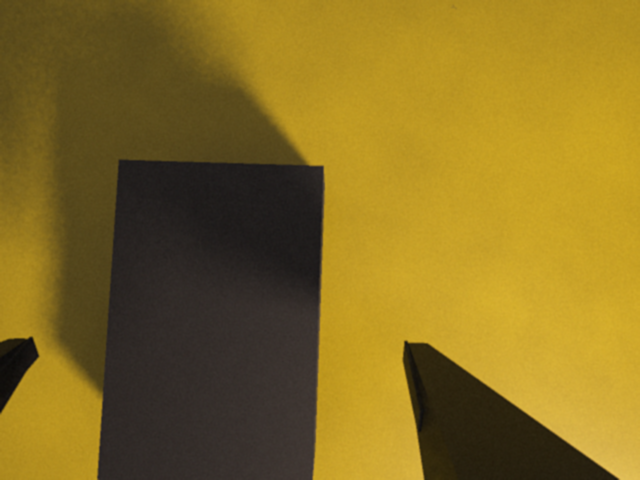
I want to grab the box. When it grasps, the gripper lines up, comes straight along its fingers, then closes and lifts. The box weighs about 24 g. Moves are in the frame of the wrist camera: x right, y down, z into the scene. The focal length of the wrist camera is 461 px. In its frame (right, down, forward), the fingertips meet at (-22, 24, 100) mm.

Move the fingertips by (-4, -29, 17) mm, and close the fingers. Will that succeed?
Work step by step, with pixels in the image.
Open fingertips: (62, 217) and (374, 219)
Their height above the table: 18 mm
Way in: clear.
The fingers overlap it by 10 mm from their tips.
Width at the pads: 48 mm
Once gripped, the pads press on it head-on.
Weight: about 24 g
Center of mass: (224, 314)
The pads can hold that.
Answer: Yes

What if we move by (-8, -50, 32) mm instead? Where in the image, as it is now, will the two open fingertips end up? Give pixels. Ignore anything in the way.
(79, 149) and (355, 149)

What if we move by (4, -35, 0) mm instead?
(52, 188) and (419, 189)

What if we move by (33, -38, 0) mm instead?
(187, 171) and (556, 172)
